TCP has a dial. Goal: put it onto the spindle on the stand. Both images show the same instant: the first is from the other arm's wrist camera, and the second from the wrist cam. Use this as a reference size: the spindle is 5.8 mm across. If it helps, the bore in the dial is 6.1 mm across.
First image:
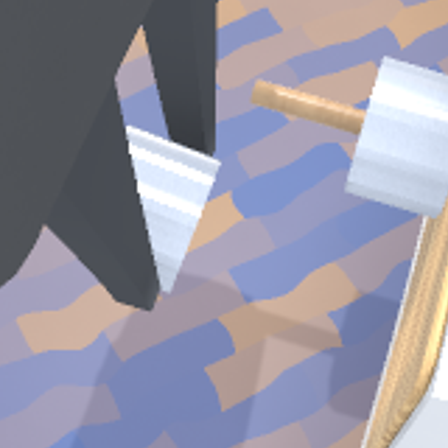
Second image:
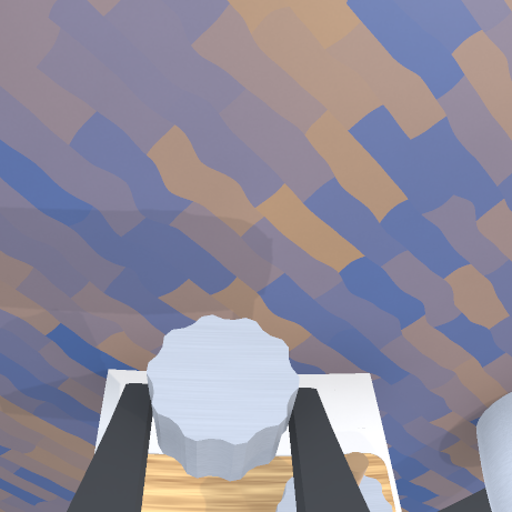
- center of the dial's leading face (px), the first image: (195, 227)
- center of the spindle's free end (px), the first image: (254, 91)
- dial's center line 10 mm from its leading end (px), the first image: (153, 211)
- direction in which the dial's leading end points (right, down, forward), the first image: [0.93, 0.36, 0.01]
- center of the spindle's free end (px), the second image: (356, 461)
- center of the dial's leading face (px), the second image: (220, 420)
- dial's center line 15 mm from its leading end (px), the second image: (221, 390)
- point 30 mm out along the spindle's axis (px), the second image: (387, 383)
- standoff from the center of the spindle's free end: 2.8 mm
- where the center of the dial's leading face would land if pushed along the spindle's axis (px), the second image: (219, 426)
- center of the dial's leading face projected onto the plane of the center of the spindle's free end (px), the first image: (207, 231)
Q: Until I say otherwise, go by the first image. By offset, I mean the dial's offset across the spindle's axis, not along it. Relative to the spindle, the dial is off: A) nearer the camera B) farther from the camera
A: A
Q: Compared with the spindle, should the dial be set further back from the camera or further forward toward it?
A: Further back
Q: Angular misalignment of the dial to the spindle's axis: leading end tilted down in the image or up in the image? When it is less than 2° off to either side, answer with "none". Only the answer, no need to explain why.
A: down
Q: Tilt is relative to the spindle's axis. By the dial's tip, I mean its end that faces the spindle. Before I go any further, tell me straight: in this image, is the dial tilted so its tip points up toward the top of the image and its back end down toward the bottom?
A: No
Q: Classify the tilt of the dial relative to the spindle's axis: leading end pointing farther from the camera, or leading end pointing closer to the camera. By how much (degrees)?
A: 9° farther
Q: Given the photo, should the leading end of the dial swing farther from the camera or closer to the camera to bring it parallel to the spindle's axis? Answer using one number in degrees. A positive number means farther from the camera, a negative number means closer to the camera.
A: -9
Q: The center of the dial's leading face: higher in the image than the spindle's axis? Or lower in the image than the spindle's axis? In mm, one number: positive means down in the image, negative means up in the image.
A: 33.1
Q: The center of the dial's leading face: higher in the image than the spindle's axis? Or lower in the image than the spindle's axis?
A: lower
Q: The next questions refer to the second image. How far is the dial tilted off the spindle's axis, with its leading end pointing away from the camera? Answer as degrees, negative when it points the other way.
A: 10
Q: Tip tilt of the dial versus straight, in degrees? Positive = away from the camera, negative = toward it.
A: +10°
